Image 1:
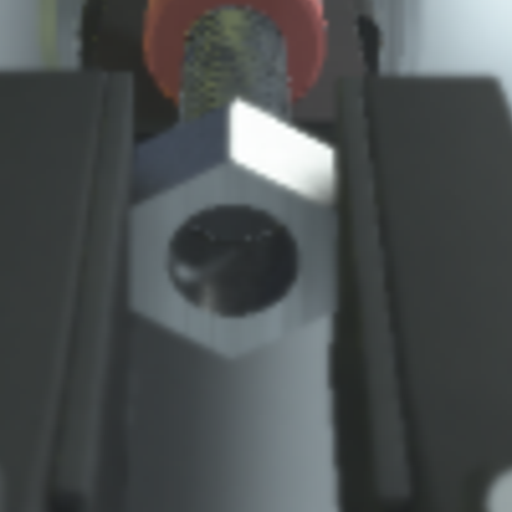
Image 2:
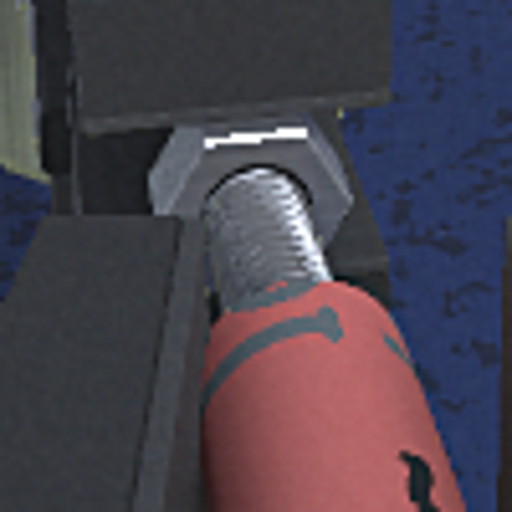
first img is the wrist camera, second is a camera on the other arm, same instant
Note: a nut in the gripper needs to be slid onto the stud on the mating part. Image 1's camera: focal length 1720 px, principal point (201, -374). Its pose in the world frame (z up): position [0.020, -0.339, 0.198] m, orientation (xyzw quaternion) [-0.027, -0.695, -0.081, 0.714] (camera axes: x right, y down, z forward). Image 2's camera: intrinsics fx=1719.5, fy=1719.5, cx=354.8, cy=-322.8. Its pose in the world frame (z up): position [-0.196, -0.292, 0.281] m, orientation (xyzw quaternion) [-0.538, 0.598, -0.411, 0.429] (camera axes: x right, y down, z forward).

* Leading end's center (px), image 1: (233, 194)
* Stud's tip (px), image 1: (233, 194)
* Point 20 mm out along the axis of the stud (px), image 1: (231, 416)
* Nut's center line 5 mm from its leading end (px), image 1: (233, 242)
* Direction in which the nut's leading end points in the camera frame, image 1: [0.02, -0.30, 0.95]
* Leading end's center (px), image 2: (257, 214)
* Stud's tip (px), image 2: (255, 216)
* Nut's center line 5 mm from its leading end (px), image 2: (247, 179)
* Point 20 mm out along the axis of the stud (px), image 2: (221, 88)
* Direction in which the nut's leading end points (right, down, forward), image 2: [0.20, 0.25, -0.95]
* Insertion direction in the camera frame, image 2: [0.20, 0.24, -0.95]
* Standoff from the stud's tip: 0.2 mm
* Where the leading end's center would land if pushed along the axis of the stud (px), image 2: (257, 216)
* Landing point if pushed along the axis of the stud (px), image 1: (233, 192)
